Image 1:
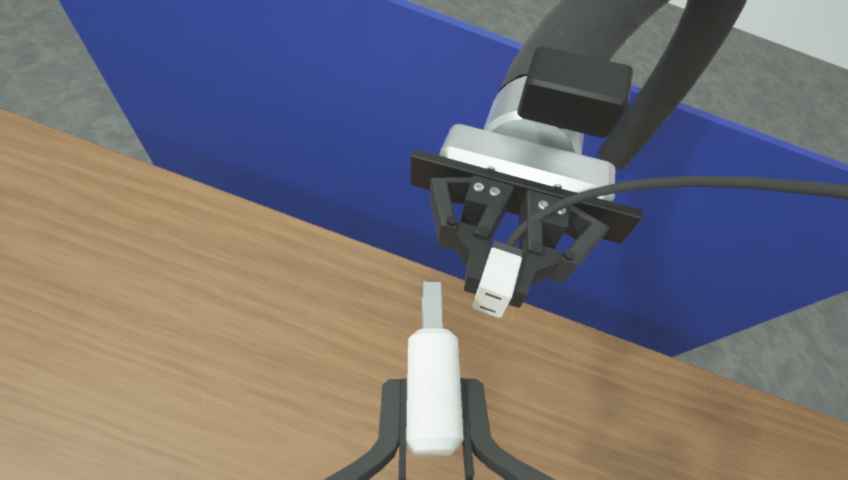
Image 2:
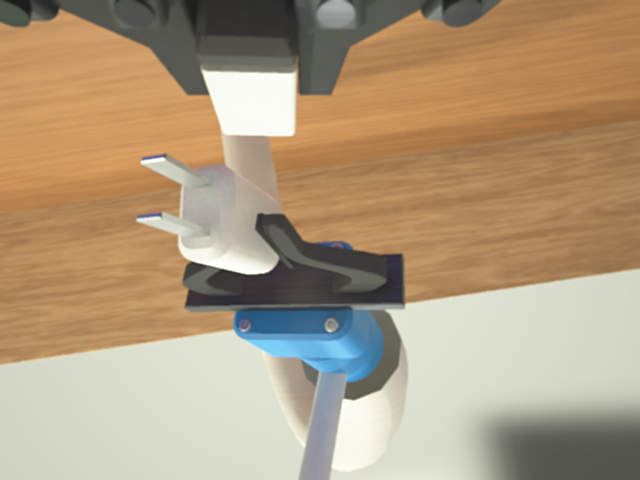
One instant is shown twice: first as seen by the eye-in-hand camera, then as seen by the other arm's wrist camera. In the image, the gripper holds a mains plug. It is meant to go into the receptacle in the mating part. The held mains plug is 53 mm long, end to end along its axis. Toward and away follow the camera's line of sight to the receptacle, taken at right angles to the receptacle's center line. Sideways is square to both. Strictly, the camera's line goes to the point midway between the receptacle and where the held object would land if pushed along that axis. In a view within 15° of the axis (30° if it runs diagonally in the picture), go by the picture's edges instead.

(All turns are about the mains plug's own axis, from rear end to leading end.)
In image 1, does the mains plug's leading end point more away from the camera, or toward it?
away
